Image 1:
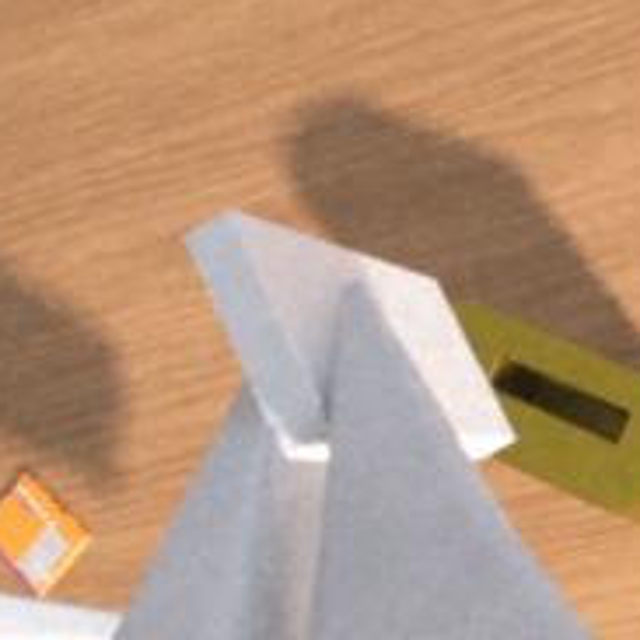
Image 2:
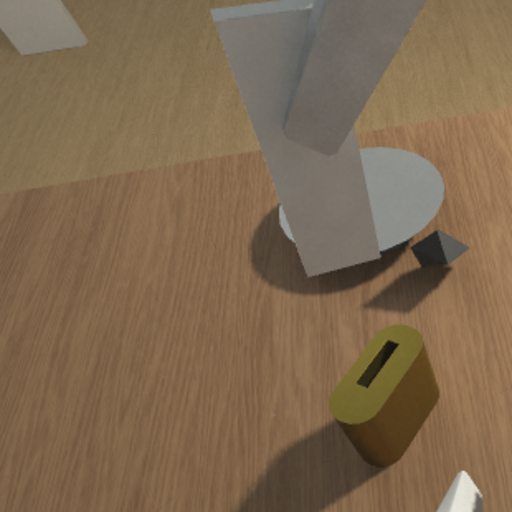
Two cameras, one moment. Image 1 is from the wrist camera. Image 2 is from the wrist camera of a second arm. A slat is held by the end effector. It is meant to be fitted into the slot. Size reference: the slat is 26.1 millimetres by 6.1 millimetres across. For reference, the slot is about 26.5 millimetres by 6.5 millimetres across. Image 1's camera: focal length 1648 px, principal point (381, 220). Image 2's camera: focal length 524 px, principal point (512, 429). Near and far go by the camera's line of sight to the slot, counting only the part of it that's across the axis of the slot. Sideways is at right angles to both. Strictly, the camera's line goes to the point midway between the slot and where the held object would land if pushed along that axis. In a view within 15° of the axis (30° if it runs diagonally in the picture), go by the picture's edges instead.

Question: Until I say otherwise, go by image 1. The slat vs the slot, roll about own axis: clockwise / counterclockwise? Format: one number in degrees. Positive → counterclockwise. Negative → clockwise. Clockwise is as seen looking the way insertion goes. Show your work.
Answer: Across its tip, its midline runs from (418, 290) to (497, 448)
Matched to the slot, that would run from (380, 333) to (537, 404)
So it's rolled about 39° clockwise
=> -39
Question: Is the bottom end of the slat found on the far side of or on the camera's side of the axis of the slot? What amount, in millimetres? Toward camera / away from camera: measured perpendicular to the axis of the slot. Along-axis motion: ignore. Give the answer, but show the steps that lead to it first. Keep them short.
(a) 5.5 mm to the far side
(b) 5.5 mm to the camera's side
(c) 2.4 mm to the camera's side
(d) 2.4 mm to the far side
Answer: Image 1: tip at (457, 368), slot at (558, 398)
Image 2: tip at (342, 262), slot at (377, 363)
Let g be the gap along the axis, d the offset away from image 1's camera, and s the offset downward in image 1
s ≈ 3.8 mm
In image 1 it looks 14.8 mm out along the axis: 0.29 g + 0.96 d - 0.02 s = 14.8
In image 2 it looks 37.0 mm out along the axis: 0.65 g - 0.41 d - 0.64 s = 37.0
Solving: g = 59.2 mm, d = -2.4 mm
=> c
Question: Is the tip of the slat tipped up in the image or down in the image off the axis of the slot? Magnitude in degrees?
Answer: Up, 5°
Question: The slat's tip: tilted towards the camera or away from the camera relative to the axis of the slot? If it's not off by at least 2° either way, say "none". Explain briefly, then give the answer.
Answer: Tip at (457, 368)
50 mm back along its center line: (339, 346)
If it were straight, that would be at (329, 298)
The difference has a component of 30.8 px towards the camera
At about 7.67 px/mm, that's 30.8 / 7.67 = 4.0 mm
Its rear end leans asin(4.0 / 50) = 5° that way, so its tip points away from the camera
=> Away
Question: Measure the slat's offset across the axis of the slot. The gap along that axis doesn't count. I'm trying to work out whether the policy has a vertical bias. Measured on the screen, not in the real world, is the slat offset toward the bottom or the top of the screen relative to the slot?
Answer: Bottom
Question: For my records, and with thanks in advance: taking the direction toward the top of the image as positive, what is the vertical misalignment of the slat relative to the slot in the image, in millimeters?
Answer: -3.8 mm
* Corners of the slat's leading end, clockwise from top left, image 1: (401, 300), (436, 280), (515, 438), (479, 458)
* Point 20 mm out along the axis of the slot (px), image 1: (528, 380)
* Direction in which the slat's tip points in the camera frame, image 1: [0.32, 0.14, 0.94]
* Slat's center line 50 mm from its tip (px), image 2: (302, 118)
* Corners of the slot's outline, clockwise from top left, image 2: (387, 339), (398, 344), (367, 387), (355, 382)
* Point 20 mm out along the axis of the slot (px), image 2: (364, 334)
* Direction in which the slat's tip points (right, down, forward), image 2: [-0.06, 0.51, 0.86]
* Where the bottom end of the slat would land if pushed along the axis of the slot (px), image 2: (387, 362)
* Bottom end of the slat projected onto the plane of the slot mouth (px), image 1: (558, 422)
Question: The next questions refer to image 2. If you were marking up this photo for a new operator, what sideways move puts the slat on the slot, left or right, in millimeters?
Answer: Left, 4.0 mm
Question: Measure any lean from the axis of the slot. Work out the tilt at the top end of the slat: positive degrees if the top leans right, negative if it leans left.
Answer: +7°
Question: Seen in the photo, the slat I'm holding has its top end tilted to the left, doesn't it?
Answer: No
